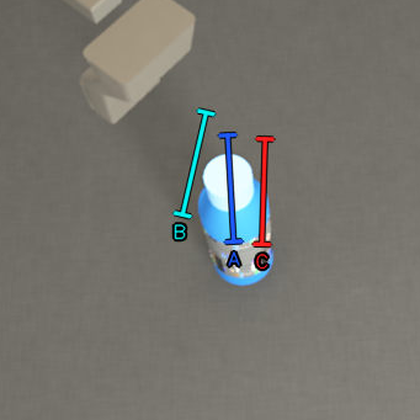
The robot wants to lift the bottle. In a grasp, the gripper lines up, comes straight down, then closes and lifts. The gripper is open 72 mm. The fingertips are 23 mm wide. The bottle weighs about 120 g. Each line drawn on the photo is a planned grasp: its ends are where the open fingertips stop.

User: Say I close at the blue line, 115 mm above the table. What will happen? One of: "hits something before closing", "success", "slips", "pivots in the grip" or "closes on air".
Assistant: success
